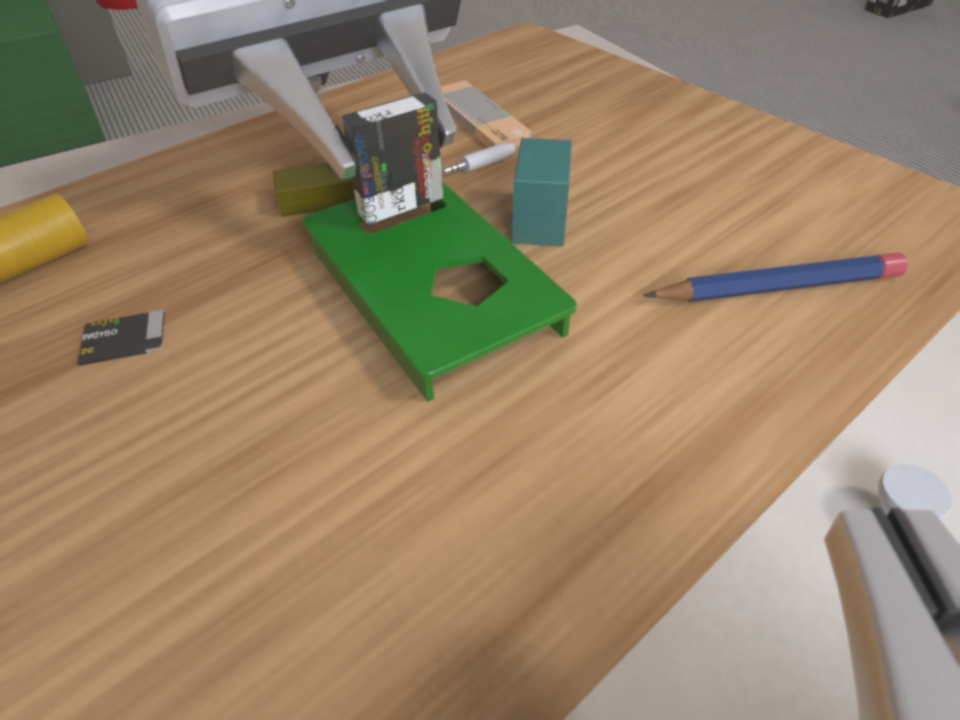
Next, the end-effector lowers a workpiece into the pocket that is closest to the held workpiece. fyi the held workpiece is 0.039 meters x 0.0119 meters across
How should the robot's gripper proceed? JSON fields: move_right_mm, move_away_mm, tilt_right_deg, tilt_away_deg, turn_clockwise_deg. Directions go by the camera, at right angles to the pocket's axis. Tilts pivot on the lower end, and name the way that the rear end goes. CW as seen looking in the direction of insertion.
{"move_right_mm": -0.1, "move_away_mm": 0.3, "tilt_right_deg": 0, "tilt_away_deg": 0, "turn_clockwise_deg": 0}

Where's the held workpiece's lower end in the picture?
[401, 204]

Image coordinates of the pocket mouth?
[402, 212]

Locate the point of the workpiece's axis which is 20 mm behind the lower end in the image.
[396, 165]

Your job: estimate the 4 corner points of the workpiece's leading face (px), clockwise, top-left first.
[356, 211], [432, 185], [444, 197], [368, 224]

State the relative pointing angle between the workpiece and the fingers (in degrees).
64.5

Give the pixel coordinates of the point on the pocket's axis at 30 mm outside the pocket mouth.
[395, 153]

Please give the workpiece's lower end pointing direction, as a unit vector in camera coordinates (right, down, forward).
[0.02, 0.69, 0.72]

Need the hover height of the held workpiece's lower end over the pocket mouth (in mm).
4.6

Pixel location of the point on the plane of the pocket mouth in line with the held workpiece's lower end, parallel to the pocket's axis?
[402, 213]

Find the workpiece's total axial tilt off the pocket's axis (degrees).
0.1
